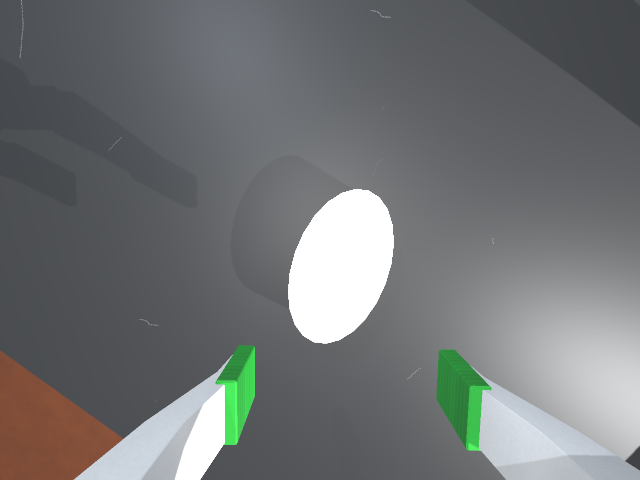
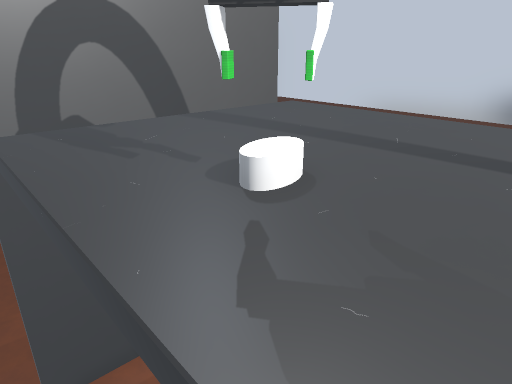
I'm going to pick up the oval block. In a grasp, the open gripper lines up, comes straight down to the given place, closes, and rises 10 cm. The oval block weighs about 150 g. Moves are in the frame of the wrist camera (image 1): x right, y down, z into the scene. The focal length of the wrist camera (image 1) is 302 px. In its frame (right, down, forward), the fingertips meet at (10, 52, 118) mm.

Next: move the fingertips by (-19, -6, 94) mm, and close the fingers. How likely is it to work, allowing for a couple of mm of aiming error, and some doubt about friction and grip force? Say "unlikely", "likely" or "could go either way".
unlikely

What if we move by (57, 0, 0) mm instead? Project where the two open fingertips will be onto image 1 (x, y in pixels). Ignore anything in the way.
(401, 370) and (583, 374)

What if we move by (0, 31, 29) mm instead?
(268, 407) and (413, 410)
